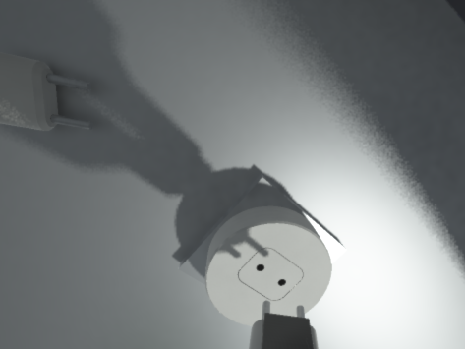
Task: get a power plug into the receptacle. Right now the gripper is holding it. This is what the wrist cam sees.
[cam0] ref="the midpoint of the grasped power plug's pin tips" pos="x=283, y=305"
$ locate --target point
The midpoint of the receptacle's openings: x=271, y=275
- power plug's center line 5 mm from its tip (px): x=283, y=311
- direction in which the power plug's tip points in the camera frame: [-0.01, -0.39, 0.92]
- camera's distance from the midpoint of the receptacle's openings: 18.0 cm
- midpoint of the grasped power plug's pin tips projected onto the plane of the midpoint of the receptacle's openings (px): x=276, y=277
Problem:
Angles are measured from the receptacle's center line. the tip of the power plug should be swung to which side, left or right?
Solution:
left
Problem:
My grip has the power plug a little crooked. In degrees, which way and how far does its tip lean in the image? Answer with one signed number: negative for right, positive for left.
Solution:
-9.7°
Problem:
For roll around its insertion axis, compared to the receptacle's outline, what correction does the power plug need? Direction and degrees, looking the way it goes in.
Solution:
Clockwise 33.7°
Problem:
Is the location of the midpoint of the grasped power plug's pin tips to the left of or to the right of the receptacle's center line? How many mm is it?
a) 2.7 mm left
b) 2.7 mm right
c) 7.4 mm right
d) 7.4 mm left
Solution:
b
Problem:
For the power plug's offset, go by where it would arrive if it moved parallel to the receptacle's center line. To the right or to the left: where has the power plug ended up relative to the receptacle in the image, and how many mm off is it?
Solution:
To the right, 2.7 mm
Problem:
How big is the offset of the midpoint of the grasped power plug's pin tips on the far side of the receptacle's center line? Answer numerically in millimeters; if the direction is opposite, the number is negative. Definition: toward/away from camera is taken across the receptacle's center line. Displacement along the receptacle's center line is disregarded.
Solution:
3.0
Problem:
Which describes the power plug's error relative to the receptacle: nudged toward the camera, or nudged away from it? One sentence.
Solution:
It's nudged away from the camera.
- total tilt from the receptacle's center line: 10.2 degrees
